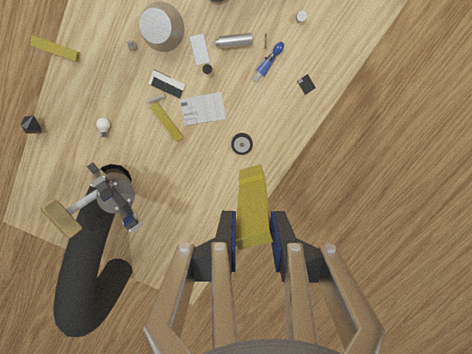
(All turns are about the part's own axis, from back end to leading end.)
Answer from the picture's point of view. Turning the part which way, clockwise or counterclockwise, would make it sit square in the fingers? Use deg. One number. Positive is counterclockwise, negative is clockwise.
-18

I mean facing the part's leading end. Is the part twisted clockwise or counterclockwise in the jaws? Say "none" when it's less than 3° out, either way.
Clockwise
